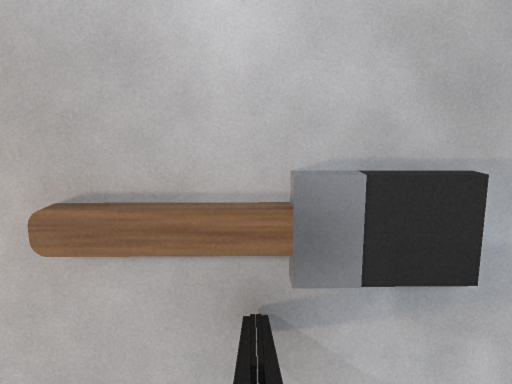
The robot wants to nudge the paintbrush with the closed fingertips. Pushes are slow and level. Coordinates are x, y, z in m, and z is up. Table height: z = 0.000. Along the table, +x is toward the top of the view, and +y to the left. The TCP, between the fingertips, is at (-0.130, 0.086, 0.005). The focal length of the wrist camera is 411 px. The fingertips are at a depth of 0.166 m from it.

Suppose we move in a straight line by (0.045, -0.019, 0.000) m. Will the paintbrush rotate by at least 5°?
No.

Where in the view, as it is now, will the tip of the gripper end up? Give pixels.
(304, 216)

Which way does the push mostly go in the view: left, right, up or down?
up

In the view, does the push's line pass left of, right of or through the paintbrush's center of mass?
Through it

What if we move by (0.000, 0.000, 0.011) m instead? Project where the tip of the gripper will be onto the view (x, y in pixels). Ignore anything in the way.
(256, 341)
